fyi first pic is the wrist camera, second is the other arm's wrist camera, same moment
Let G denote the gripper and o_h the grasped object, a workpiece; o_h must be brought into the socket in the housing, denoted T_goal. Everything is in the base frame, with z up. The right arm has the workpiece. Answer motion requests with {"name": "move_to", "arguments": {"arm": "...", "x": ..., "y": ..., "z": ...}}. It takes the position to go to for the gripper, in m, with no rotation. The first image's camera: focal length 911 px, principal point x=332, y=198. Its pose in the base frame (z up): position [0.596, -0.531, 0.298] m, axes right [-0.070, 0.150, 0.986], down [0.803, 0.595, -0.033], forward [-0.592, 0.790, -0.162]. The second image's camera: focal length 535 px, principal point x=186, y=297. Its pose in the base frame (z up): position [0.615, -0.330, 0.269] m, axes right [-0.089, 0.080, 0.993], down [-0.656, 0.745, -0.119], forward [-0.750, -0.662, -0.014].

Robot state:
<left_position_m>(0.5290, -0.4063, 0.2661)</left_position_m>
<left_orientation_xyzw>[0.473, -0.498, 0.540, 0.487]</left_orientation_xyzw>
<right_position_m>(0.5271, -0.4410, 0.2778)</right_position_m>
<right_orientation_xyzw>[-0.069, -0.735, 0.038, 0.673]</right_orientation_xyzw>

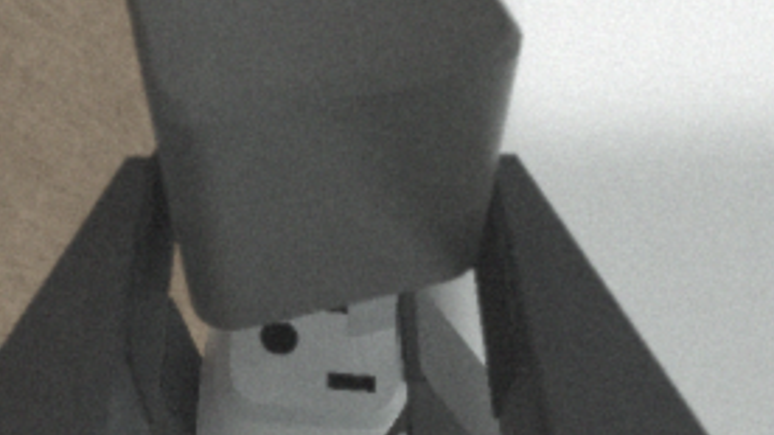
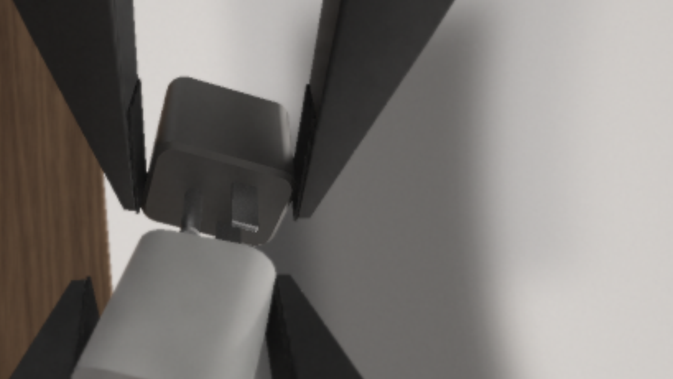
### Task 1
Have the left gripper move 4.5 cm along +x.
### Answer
{"name": "move_to", "arguments": {"arm": "left", "x": 0.5740, "y": -0.4063, "z": 0.2661}}
